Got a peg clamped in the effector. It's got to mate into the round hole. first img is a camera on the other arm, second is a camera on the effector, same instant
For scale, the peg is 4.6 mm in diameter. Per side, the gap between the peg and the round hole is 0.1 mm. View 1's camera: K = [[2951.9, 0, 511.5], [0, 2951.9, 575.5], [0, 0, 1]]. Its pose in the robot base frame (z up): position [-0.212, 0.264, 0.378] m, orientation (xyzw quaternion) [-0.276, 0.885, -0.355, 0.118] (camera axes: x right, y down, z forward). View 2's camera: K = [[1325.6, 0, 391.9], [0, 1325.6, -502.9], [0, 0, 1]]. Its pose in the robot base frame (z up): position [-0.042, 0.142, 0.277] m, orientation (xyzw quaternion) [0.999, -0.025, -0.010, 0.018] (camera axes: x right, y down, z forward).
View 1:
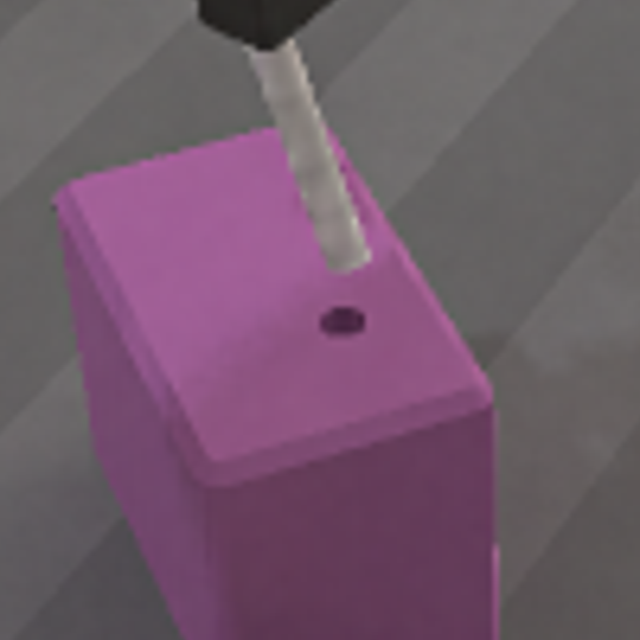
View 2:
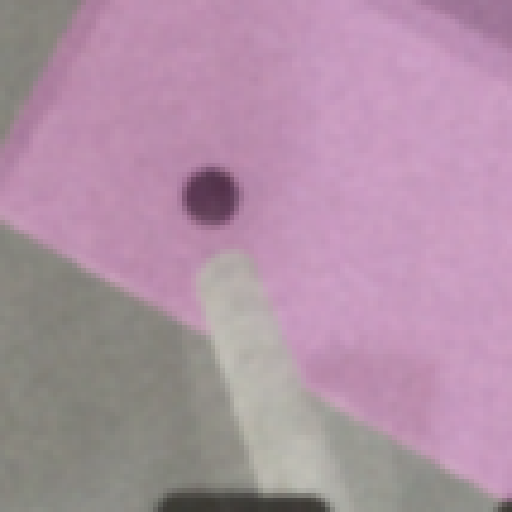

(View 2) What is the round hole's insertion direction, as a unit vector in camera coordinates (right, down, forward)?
[0.02, -0.04, 1.00]
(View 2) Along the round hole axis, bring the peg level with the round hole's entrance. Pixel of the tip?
[235, 243]
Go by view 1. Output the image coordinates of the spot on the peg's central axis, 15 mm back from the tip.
[303, 135]
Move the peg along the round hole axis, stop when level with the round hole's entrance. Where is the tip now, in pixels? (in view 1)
[351, 296]
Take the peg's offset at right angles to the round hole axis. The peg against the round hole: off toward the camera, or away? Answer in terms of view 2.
away
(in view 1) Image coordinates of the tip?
[348, 262]
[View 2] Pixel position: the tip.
[227, 280]
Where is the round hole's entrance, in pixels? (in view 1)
[342, 322]
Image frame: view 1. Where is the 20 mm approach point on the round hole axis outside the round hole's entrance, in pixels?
[331, 171]
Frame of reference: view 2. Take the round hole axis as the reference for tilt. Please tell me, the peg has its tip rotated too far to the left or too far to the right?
Too far to the left.
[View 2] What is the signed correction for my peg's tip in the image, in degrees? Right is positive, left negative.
20°
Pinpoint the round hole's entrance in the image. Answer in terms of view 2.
[211, 197]
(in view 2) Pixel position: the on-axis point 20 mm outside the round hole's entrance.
[163, 371]
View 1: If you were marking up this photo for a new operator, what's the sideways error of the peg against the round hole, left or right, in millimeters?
Right, 1 mm
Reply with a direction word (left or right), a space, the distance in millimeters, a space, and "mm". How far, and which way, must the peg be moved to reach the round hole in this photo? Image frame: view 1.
left 1 mm
